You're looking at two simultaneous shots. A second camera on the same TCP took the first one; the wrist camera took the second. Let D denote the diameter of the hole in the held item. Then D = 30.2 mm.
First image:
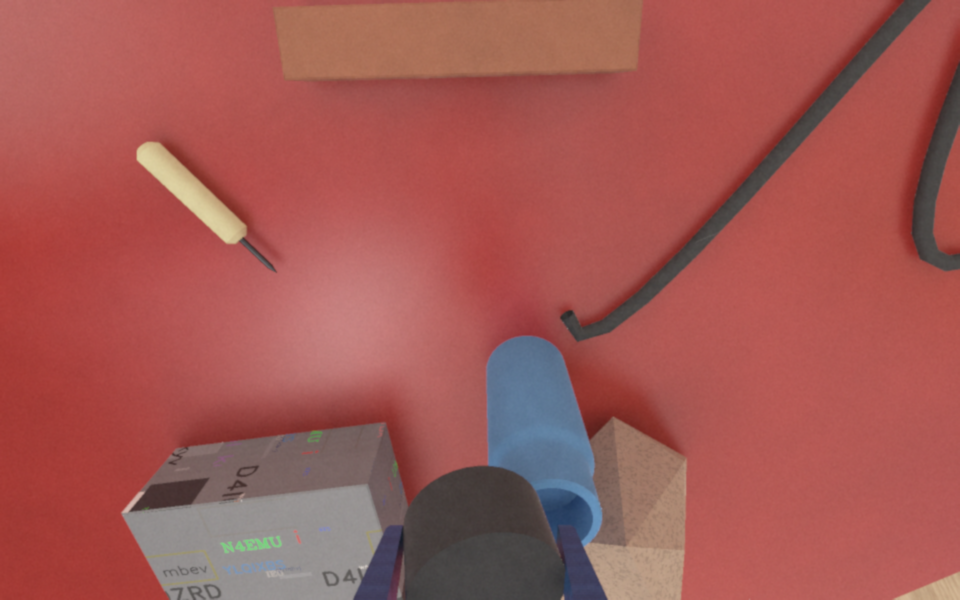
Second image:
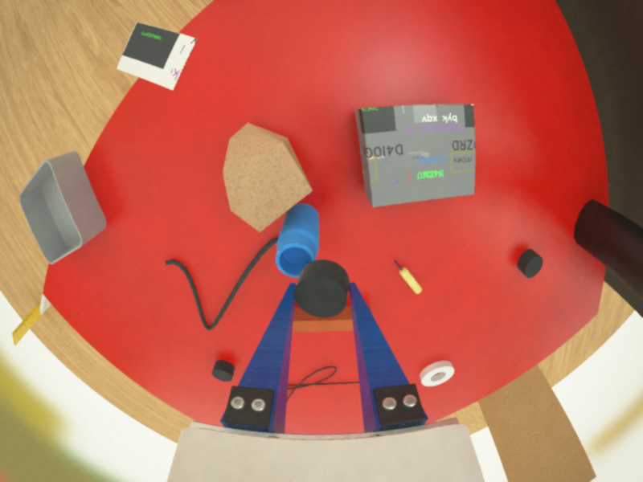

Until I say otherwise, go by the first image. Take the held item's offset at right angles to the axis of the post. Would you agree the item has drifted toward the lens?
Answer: Yes
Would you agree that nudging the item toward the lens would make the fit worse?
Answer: Yes
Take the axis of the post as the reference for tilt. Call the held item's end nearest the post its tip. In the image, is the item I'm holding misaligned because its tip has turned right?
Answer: No
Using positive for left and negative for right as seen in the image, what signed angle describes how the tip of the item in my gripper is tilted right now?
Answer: 10°
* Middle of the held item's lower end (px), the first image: [473, 520]
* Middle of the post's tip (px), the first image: [549, 521]
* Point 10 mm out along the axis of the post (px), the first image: [555, 553]
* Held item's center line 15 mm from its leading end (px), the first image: [484, 574]
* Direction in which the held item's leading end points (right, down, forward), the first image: [-0.17, -0.36, 0.92]
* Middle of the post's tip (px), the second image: [295, 261]
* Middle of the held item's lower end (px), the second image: [324, 280]
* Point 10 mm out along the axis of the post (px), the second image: [294, 269]
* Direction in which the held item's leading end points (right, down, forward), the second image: [0.16, -0.44, 0.88]
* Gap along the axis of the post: 9 mm
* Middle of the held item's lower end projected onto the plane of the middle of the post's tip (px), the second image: [324, 272]
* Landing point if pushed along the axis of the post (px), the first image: [473, 493]
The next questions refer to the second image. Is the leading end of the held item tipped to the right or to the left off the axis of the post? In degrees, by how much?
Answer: Right, 10 degrees
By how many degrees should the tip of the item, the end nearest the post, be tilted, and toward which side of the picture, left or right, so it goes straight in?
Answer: 10° to the left
